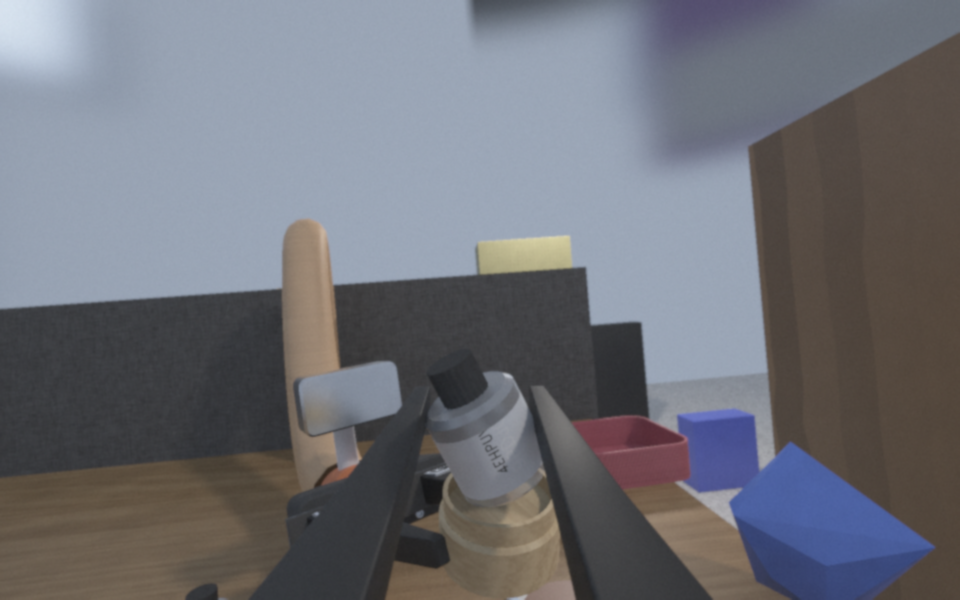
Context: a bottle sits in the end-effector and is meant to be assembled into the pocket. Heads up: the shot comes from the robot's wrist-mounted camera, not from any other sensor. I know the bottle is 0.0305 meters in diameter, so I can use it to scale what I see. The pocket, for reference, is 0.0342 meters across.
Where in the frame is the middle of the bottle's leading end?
(508, 475)

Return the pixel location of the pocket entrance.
(499, 487)

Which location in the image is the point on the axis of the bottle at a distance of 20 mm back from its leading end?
(481, 423)

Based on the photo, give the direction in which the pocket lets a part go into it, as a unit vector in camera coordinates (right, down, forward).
[0.00, 0.98, 0.20]

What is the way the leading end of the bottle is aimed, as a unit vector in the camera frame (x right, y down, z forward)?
[0.44, 0.88, 0.18]

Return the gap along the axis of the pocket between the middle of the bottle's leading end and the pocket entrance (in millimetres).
5.9 mm

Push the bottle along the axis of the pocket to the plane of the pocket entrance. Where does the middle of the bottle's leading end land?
(508, 491)

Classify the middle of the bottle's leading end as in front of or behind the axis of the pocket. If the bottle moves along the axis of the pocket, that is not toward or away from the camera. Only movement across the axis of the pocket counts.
in front

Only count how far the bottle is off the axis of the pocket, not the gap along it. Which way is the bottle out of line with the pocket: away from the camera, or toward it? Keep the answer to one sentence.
It is out of line toward the camera.

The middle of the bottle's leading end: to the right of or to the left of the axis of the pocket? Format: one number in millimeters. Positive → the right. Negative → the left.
2.9

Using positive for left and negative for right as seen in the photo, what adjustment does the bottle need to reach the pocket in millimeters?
+2.9 mm

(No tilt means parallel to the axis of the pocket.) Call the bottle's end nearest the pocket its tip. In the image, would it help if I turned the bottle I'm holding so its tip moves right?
No

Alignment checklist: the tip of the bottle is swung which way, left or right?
right

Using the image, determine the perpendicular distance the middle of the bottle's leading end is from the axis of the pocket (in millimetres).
3.5 mm
